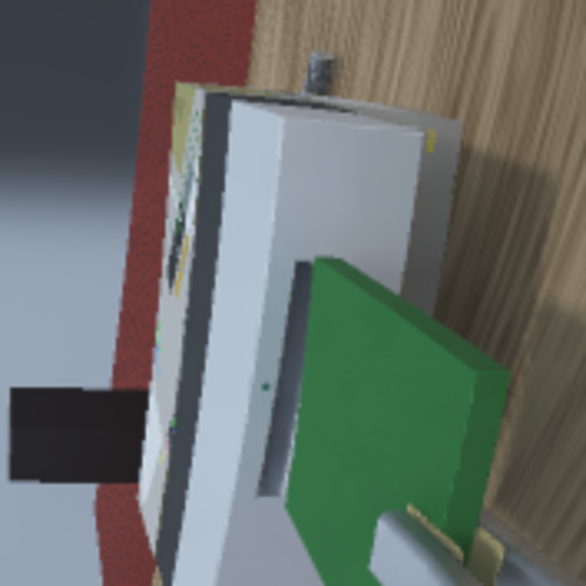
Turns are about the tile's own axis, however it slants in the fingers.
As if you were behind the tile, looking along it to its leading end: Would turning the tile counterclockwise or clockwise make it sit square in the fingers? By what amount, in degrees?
0°
